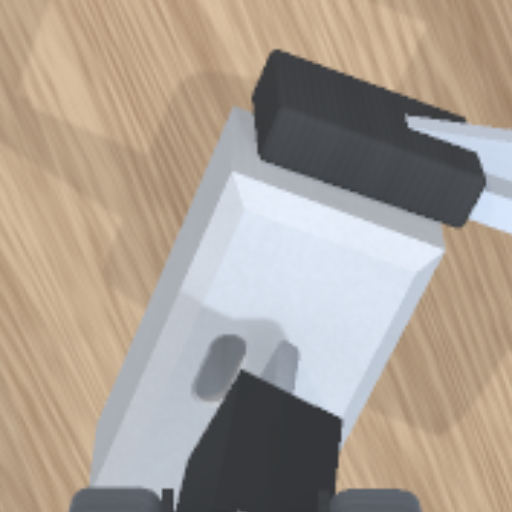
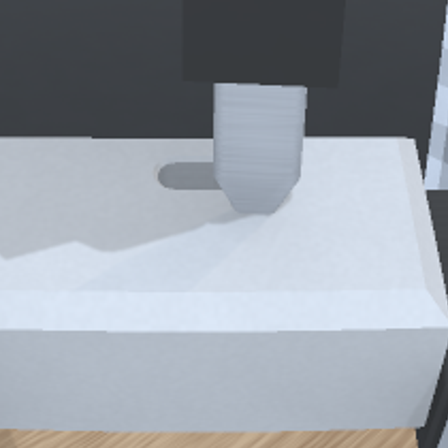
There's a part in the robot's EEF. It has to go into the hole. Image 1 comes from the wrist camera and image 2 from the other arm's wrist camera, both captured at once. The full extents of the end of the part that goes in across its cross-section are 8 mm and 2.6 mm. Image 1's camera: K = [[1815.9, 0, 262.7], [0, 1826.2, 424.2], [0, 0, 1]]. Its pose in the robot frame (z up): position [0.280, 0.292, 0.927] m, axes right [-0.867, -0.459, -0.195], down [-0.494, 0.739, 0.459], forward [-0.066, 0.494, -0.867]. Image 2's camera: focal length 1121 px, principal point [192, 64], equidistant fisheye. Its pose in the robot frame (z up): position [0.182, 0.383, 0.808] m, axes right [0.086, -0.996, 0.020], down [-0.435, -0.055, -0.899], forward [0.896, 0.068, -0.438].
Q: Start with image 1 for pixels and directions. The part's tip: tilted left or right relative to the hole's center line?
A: Right
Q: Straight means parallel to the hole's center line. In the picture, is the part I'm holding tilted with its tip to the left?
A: No
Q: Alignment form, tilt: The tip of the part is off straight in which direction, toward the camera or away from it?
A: The tip is off straight by 2° away from the camera.
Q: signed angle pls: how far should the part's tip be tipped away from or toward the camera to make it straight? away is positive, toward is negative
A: -2°
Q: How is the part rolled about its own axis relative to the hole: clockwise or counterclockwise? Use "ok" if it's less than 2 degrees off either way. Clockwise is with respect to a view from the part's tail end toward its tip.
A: Clockwise
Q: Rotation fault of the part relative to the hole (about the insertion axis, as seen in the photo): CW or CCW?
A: CW
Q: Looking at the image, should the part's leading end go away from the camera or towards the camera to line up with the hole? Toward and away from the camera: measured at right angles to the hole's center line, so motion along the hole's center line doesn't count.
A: Away
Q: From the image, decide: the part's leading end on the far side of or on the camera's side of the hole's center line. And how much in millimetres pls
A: 2.4 mm to the camera's side
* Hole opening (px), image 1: [220, 371]
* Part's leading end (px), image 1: [279, 354]
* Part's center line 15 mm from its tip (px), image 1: [266, 425]
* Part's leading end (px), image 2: [254, 209]
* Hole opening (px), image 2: [204, 172]
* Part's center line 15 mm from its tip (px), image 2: [261, 74]
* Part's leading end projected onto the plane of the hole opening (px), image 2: [254, 211]
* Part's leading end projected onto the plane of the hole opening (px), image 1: [279, 353]
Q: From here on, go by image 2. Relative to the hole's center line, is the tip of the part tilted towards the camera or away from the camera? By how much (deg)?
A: 6 degrees towards
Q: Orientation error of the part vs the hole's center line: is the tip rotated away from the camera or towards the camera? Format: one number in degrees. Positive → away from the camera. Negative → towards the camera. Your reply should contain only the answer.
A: -6
